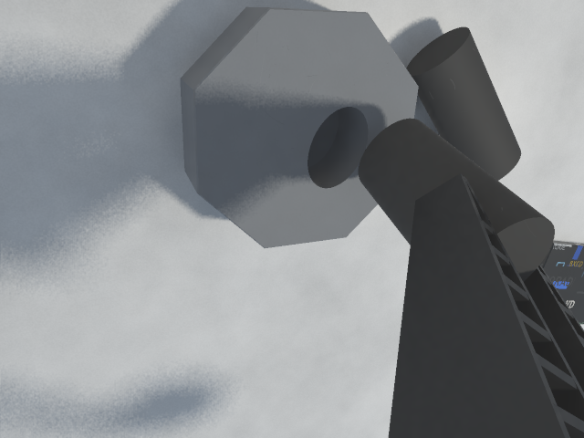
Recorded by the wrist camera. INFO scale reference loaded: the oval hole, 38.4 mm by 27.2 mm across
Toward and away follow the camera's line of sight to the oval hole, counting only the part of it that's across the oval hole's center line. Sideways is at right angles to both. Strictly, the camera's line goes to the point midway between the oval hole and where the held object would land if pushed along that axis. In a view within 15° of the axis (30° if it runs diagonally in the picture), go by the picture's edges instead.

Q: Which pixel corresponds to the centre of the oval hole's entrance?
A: [338, 148]
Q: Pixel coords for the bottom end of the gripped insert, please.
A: [392, 154]
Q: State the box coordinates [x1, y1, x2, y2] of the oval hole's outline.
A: [307, 107, 367, 188]
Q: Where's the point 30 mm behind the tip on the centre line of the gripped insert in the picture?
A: [424, 186]
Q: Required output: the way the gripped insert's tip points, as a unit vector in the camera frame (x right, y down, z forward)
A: [-0.24, -0.52, 0.82]
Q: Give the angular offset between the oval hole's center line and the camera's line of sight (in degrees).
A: 30.6 degrees
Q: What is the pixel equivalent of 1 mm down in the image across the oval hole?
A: 2.3
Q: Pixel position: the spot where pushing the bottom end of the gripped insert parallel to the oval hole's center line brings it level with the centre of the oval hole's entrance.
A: [377, 146]
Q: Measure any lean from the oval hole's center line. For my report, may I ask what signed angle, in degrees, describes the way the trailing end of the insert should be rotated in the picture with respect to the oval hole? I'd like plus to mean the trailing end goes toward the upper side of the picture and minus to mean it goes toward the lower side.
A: +10.4°
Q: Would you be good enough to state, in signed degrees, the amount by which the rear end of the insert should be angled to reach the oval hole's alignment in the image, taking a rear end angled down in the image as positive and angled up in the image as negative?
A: -10.4°
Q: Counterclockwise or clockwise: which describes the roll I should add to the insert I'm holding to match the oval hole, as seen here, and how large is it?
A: Counterclockwise, 14.1°.
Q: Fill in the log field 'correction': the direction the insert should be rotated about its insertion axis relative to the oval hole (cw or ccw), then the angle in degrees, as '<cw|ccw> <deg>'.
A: ccw 14.1
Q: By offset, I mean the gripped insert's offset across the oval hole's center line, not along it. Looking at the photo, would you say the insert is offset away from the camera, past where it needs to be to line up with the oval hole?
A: Yes
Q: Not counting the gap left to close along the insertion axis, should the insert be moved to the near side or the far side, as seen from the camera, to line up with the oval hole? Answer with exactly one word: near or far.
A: near
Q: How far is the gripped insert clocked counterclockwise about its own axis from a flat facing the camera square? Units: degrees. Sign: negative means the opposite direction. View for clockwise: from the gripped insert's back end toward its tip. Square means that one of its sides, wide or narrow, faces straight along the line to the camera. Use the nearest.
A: 3.5
